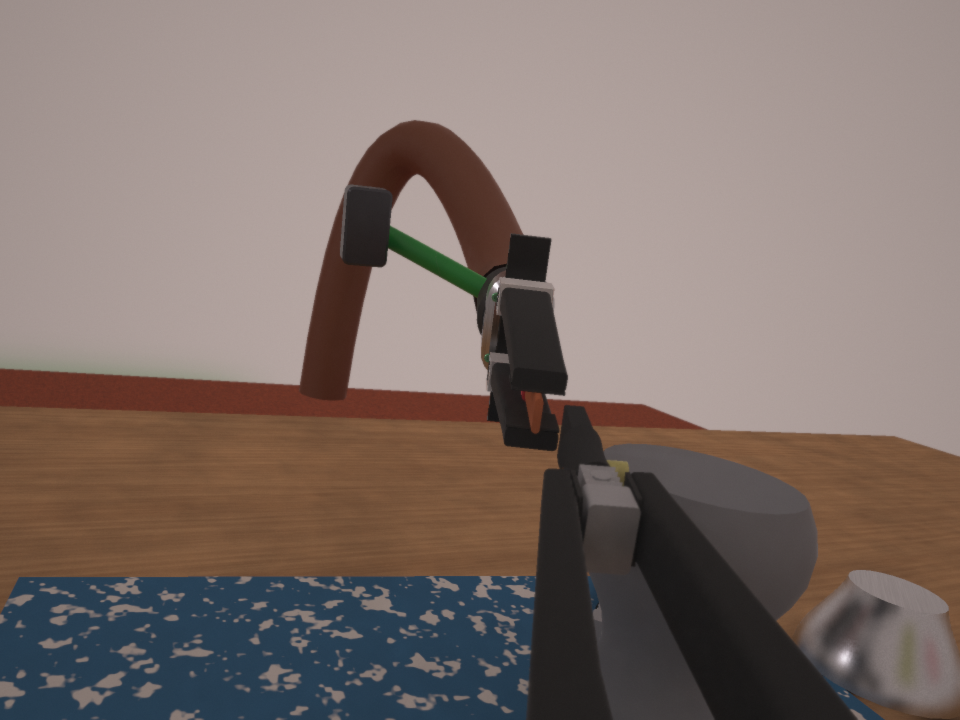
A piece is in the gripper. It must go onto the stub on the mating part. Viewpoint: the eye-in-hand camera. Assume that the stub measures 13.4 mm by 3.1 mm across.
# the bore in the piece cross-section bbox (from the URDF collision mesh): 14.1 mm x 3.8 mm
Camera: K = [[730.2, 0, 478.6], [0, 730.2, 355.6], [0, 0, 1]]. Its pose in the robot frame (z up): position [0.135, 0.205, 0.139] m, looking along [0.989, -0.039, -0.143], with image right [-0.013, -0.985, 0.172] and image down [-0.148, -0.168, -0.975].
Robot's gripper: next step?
Tilt the piece's tail end 2.4° nearer to the camera, pivoting on its leading end. Shift the piece 11 mm to the left and 6 mm nearer to the camera. Then guide it straight on.
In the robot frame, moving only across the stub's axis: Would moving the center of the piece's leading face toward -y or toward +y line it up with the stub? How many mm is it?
12 mm +y
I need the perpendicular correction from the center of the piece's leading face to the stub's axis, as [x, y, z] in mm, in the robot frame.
[-0.2, 12.4, 1.1]
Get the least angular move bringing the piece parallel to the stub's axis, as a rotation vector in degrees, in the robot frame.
[0, 2, -1]
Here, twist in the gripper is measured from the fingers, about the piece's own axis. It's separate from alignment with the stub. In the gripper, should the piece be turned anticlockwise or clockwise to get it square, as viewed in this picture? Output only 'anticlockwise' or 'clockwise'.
anticlockwise
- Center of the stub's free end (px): (537,416)
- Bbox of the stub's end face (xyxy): [530, 398, 544, 433]
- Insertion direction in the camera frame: [0.00, -0.26, 0.96]
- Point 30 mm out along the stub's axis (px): (544,448)
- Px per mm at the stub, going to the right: 2.7
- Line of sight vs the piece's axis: 24.5°
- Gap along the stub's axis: 4 mm
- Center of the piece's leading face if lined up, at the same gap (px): (538,419)
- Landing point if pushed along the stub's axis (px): (569,424)
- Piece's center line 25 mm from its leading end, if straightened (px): (580,455)
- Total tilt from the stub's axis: 2.4°
